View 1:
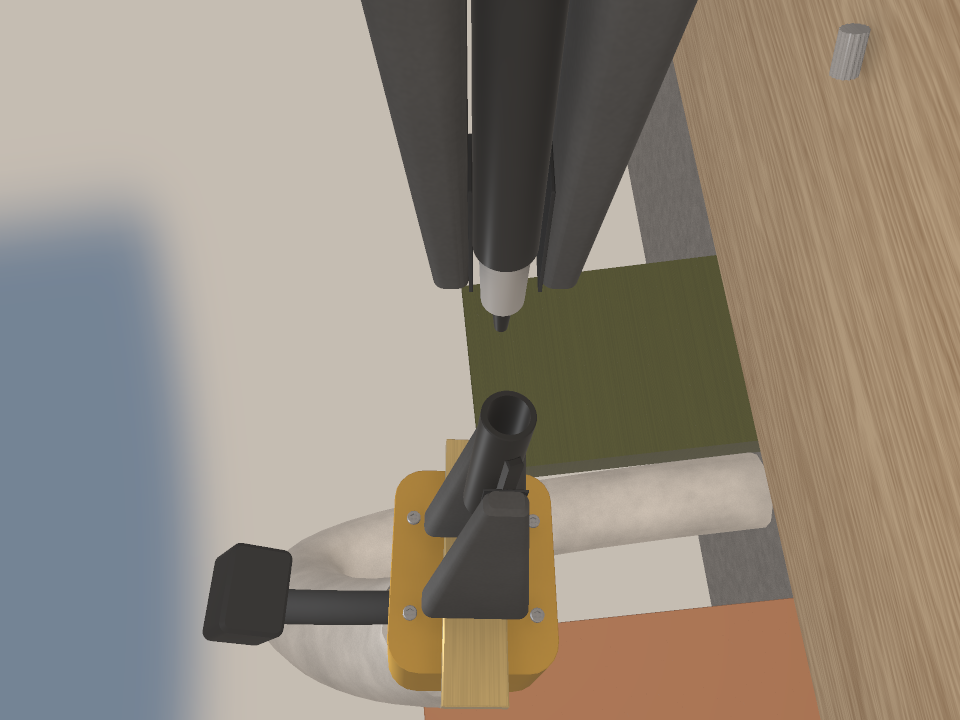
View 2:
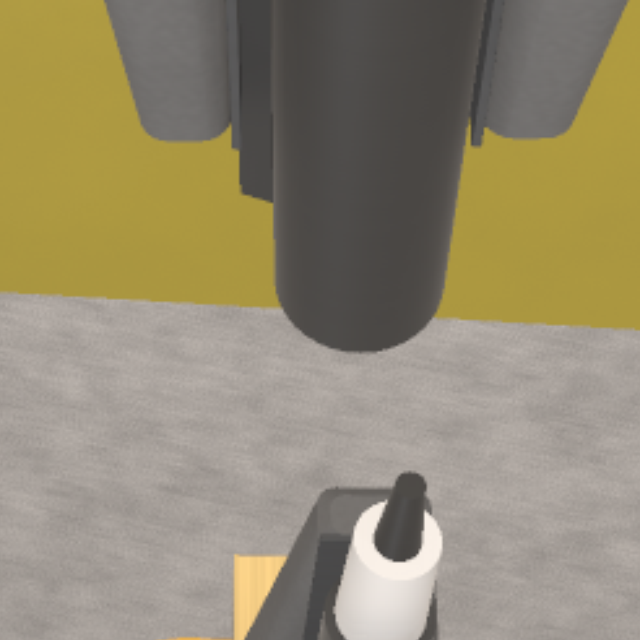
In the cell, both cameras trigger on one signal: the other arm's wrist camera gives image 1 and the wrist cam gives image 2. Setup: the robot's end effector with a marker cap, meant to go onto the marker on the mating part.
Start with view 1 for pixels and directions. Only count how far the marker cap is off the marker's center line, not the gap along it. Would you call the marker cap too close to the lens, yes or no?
Yes

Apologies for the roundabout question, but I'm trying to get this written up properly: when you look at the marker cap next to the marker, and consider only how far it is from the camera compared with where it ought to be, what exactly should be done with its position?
Move it farther from the camera

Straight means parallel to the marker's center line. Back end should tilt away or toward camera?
away

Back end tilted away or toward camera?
toward

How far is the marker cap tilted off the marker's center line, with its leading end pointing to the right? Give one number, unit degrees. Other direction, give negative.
5

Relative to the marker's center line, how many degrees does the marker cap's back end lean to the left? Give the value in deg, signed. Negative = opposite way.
5

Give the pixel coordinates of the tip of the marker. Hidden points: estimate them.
(500, 326)

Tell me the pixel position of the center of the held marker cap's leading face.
(509, 414)

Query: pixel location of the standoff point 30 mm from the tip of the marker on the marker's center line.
(497, 391)

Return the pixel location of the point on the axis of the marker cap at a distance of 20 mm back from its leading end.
(498, 451)

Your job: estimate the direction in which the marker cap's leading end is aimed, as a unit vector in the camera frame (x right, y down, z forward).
[0.09, -0.52, -0.85]

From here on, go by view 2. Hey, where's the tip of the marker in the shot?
(410, 485)

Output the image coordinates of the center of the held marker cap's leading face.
(359, 279)

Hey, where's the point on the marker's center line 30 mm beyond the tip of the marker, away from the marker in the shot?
(456, 293)

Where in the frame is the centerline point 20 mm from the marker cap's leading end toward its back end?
(368, 134)

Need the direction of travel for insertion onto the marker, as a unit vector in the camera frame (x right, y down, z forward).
[-0.03, 0.56, 0.83]

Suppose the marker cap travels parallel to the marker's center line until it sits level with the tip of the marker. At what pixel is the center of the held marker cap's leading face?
(330, 457)

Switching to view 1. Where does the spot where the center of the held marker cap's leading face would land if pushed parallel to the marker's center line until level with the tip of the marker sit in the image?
(514, 357)

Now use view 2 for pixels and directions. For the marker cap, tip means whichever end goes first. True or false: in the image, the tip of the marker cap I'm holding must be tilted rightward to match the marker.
False

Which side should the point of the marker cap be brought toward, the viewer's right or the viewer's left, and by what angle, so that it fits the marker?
The viewer's left, 2°
